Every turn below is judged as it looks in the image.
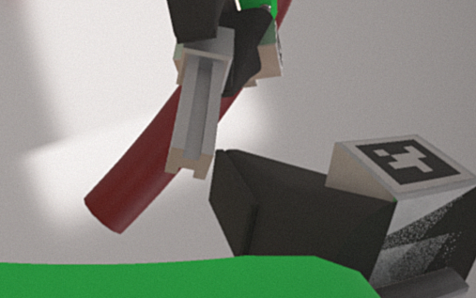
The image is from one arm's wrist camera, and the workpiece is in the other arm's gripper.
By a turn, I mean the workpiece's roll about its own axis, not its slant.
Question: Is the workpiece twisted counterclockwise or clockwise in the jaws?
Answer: Clockwise

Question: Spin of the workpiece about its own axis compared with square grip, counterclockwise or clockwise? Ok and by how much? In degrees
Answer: 25.1° clockwise
